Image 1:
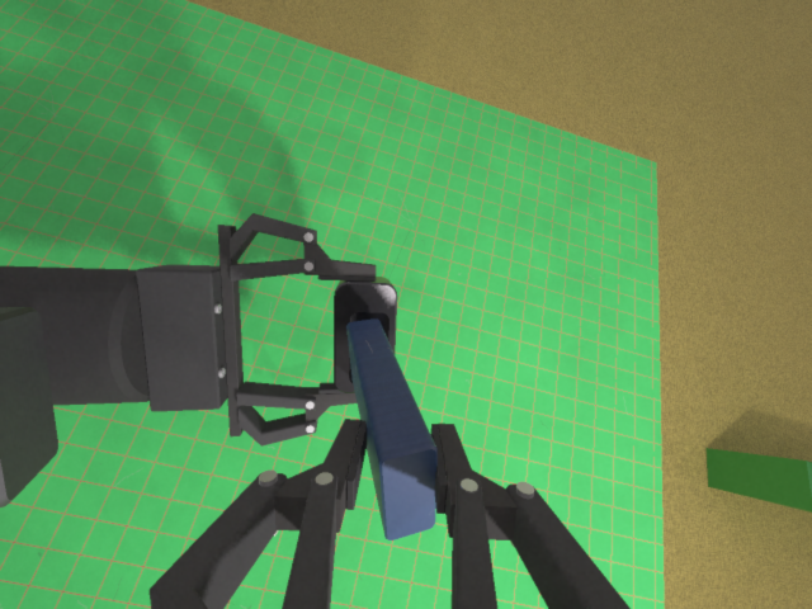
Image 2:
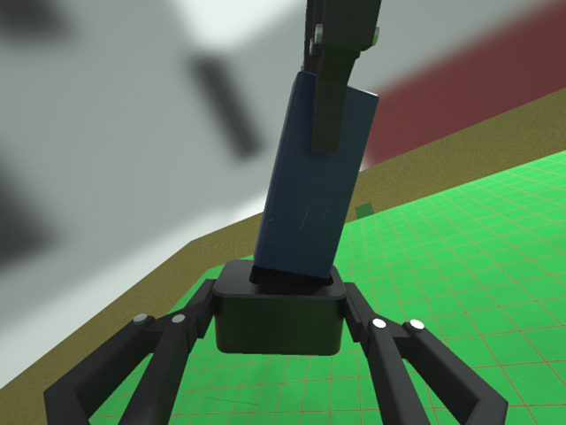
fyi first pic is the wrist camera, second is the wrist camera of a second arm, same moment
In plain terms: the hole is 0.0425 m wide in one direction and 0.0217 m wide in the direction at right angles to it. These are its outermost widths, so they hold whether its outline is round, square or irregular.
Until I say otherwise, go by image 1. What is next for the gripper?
Tilt the held part's tail end 7° to the left and 13° toward the viewer, pivoting on its tip. Roll it 7° clockwise, as seen from its tail end. Shift the held part 2.0 mm to the right. Then guide it straight in.

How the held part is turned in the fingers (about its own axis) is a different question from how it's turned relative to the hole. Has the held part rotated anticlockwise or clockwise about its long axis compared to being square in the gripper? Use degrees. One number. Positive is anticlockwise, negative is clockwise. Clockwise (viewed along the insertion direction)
+4

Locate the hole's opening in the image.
[369, 349]

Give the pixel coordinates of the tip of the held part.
[365, 351]

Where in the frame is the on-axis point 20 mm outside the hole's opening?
[370, 362]

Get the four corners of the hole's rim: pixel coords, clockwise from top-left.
[350, 312], [389, 312], [387, 384], [349, 385]

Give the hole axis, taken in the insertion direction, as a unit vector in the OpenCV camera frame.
[-0.14, -0.19, 0.97]

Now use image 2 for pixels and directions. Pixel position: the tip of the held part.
[290, 266]

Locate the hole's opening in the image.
[291, 273]

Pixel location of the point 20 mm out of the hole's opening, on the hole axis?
[292, 238]

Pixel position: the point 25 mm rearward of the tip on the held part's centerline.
[302, 219]

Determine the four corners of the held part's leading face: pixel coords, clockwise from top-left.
[254, 254], [319, 266], [328, 279], [254, 266]

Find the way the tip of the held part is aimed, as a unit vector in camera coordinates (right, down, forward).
[-0.23, 0.96, 0.13]

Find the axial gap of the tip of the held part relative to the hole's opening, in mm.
5.3

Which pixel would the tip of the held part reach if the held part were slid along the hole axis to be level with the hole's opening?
[289, 275]

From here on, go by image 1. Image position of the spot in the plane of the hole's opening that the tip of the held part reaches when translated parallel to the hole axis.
[365, 348]
